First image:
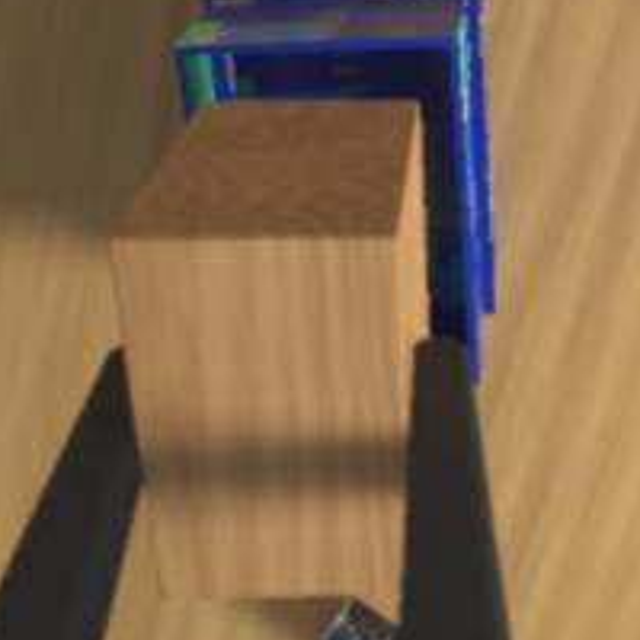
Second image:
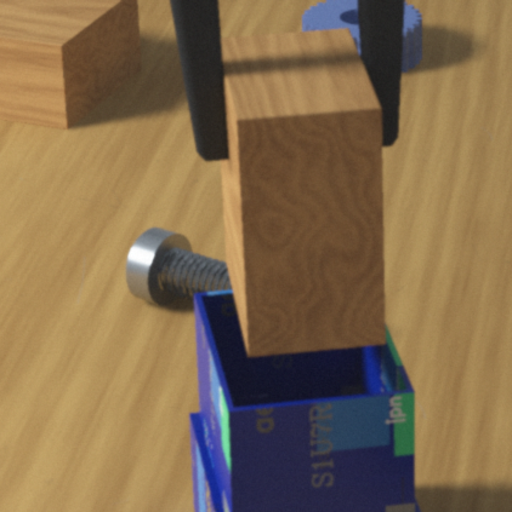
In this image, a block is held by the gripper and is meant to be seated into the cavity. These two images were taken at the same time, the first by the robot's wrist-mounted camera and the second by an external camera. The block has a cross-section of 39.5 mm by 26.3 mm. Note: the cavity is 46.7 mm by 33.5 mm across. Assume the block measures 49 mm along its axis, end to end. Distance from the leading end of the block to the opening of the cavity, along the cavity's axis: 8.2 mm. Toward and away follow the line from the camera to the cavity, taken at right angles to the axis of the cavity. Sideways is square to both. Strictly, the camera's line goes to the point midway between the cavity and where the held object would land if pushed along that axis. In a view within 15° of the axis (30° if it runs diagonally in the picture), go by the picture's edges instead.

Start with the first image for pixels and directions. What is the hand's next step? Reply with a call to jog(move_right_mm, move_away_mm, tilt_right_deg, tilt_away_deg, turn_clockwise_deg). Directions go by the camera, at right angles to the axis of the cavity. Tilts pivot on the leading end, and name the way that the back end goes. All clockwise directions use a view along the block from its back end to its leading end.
jog(0.6, -0.9, -1, 1, -2)
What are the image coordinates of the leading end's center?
(322, 252)
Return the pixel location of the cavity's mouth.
(336, 226)
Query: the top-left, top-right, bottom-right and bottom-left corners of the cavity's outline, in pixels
(184, 55), (450, 45), (470, 377), (234, 386)
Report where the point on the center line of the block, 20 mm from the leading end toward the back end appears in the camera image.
(305, 313)
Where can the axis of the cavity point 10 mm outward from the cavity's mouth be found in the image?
(327, 252)
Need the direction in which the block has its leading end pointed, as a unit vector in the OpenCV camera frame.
[-0.04, -0.46, 0.89]
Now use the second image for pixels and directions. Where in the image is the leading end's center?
(303, 302)
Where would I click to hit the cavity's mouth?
(300, 341)
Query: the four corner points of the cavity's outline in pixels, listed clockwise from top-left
(200, 295), (361, 280), (407, 389), (233, 407)
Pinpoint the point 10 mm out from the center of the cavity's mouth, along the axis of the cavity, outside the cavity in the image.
(299, 296)
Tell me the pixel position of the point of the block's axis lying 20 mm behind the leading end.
(300, 211)
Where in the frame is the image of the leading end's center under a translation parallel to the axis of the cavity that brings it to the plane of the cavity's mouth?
(304, 339)
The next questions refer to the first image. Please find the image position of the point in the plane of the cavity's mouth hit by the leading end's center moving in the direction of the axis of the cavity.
(329, 230)
